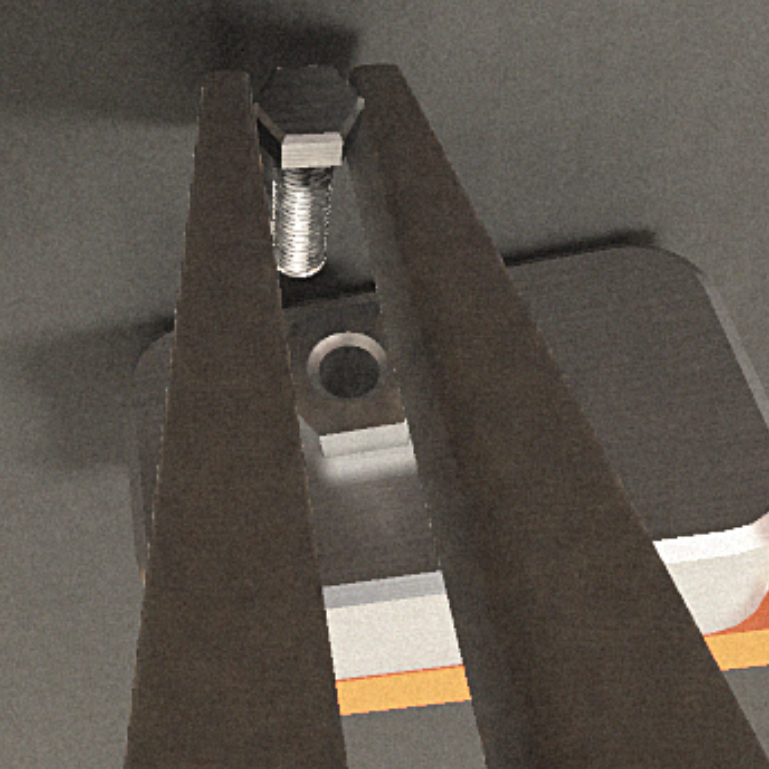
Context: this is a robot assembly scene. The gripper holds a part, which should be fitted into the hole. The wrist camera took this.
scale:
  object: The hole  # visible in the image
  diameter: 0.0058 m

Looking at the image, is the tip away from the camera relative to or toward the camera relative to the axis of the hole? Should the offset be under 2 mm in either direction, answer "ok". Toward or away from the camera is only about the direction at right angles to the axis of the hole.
Away

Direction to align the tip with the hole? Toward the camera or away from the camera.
Toward

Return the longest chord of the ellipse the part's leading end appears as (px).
54

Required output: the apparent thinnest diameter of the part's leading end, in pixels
44

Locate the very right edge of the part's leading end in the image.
[325, 252]

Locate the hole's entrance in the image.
[347, 366]

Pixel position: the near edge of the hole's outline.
[353, 393]

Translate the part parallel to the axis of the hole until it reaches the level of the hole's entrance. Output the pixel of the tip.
[315, 327]

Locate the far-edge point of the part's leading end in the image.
[293, 233]

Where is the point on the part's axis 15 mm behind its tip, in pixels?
[304, 153]

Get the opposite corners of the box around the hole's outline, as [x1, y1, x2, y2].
[316, 340, 378, 393]

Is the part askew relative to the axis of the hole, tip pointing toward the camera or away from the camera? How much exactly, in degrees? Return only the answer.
2° away

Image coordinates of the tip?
[298, 255]

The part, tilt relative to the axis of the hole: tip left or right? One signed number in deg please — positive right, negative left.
-9
